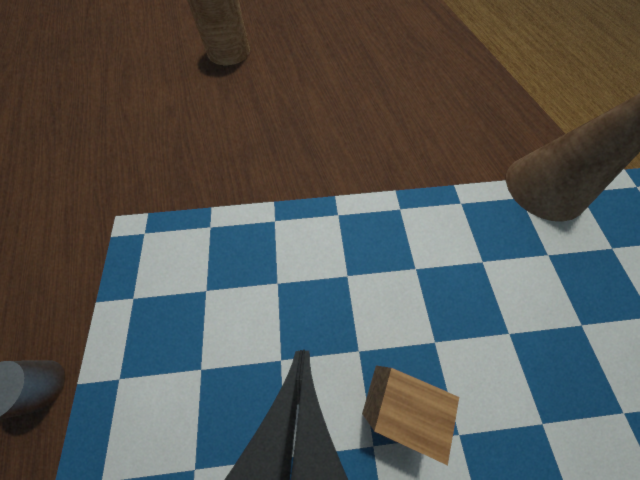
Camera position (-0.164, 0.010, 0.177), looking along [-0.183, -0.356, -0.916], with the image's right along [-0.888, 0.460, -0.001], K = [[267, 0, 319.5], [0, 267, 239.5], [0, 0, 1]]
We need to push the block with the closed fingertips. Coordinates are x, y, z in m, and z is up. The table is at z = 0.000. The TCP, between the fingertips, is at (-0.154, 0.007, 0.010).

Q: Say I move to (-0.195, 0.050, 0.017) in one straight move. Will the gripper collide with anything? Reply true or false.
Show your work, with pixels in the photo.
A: Path of the gripper's tip: (302, 359) to (410, 400)
Height above the table: 0.010 m to 0.017 m
After 0.029 m, a finger hits the block at (375, 431).
Answer: true
